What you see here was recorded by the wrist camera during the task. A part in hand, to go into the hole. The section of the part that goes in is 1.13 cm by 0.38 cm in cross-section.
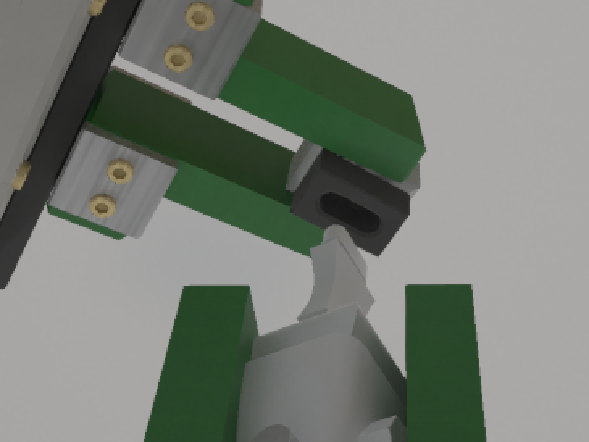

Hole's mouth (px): (349, 214)
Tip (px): (346, 249)
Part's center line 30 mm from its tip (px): (329, 383)
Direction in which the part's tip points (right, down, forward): [0.04, -0.52, 0.85]
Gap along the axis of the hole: 11 mm
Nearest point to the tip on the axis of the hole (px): (346, 250)
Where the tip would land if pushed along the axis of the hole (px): (349, 214)

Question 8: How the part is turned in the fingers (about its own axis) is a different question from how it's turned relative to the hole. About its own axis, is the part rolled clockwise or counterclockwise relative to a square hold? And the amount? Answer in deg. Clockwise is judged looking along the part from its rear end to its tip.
Counterclockwise, 25°

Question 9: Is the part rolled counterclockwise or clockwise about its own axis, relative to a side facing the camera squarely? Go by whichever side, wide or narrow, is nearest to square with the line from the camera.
Counterclockwise

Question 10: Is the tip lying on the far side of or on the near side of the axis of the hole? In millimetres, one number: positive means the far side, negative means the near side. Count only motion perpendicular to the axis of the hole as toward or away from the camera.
0

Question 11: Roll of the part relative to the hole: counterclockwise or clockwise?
Clockwise

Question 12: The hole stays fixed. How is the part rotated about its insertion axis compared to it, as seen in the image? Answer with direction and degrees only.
clockwise 33 degrees

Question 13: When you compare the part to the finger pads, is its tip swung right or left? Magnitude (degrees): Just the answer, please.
Right, 1°

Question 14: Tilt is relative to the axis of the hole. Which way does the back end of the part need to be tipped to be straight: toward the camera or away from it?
The back end needs to be tipped toward the camera.

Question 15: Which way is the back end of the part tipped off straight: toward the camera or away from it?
The back end is tipped away from the camera.

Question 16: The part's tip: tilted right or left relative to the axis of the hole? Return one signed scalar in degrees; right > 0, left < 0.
1

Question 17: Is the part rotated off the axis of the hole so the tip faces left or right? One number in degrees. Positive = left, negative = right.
-1
